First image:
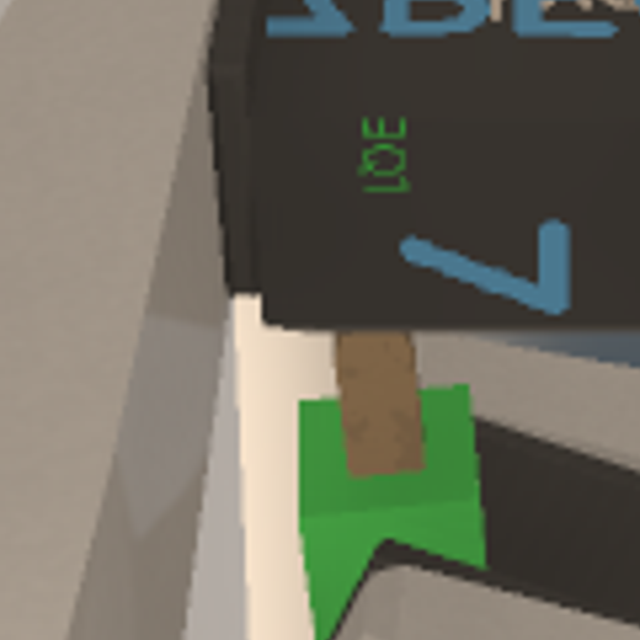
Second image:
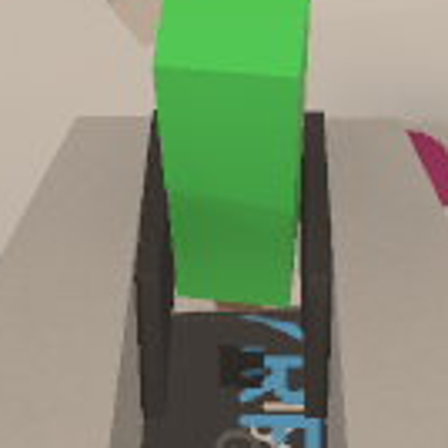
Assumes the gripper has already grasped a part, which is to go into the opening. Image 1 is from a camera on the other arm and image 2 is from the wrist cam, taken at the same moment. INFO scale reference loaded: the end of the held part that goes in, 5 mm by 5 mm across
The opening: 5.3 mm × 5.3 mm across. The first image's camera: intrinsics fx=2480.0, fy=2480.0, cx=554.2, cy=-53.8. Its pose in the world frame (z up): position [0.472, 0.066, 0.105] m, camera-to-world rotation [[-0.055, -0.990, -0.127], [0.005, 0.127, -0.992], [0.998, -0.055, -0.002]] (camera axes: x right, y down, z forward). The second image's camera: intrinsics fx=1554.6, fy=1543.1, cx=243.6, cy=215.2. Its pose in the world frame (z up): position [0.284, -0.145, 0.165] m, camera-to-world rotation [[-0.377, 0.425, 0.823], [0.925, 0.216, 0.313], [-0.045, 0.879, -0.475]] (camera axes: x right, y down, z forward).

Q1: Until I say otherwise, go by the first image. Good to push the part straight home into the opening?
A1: No. Swing the part's rear end 4° left, pivoting on its leading end. Turn it 5° counterclockwise, as seen from its rear end. Shift the part 3 mm right. Then slide it straight in.
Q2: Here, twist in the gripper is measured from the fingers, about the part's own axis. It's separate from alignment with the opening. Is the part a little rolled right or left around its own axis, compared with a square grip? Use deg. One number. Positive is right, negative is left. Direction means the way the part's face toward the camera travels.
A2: +6
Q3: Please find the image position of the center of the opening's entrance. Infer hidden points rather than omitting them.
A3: (419, 176)
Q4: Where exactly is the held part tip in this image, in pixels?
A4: (370, 314)
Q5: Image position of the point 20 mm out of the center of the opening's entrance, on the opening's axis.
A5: (425, 425)
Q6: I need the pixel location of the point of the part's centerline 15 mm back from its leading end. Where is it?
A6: (391, 491)
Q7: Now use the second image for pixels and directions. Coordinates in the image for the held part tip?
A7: (240, 296)
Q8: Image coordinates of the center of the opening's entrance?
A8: (240, 366)
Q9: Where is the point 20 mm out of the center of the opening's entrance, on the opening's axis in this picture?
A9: (239, 282)
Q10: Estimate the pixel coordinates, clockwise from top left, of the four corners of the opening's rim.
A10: (217, 345), (263, 346), (263, 387), (216, 387)
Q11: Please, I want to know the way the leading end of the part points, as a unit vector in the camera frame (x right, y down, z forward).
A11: [0.01, 0.47, 0.88]
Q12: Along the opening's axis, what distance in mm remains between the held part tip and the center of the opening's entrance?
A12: 11 mm
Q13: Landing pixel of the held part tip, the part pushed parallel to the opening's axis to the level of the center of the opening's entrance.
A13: (241, 340)
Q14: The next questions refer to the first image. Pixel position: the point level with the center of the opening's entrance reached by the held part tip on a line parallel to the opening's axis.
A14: (365, 177)
